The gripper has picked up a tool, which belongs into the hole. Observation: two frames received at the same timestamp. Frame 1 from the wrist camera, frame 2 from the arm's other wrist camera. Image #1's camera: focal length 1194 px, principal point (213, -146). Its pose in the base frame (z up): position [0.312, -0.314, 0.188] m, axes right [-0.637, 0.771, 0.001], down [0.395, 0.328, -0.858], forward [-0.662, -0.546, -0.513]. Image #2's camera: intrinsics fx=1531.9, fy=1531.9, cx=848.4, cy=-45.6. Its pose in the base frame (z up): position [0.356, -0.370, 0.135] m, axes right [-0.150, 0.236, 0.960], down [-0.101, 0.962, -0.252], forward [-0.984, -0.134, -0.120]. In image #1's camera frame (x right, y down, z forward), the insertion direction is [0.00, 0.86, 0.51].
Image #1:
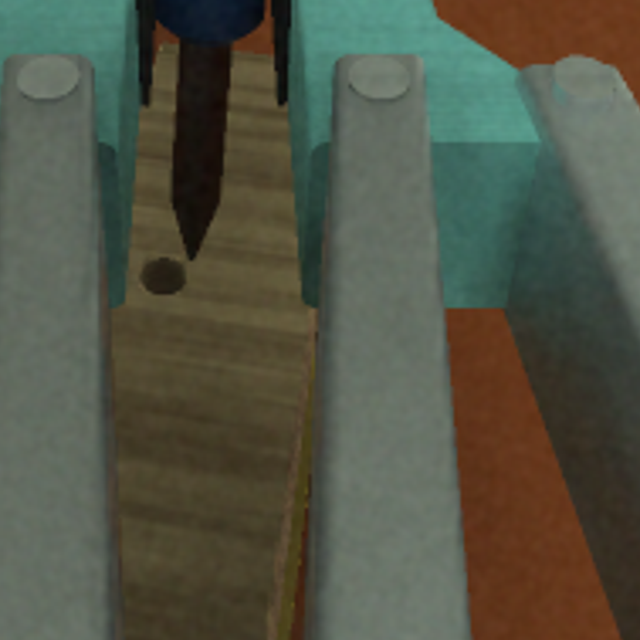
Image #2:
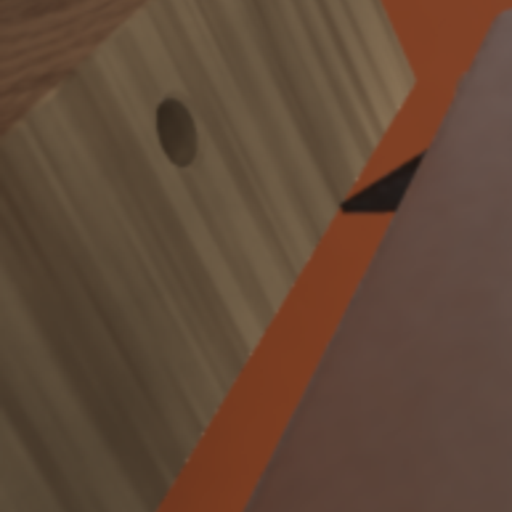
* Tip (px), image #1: (191, 258)
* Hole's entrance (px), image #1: (163, 273)
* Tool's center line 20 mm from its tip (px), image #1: (201, 113)
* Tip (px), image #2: (342, 208)
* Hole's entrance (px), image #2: (181, 130)
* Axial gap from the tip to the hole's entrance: 15.9 mm
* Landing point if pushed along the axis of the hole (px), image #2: (161, 253)
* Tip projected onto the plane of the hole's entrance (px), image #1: (192, 346)
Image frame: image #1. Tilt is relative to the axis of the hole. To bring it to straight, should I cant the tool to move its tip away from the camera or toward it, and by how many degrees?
Tip away from the camera, 9°
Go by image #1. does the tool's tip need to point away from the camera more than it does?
yes
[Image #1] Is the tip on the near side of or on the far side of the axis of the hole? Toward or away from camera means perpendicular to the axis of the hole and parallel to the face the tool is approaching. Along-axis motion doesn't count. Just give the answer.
Near side
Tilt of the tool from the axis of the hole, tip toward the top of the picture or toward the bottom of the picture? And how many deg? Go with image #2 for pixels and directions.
2 deg down
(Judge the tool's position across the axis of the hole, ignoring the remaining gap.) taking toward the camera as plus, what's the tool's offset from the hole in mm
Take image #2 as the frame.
+6.9 mm
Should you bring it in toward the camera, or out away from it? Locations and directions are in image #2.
Out away from it
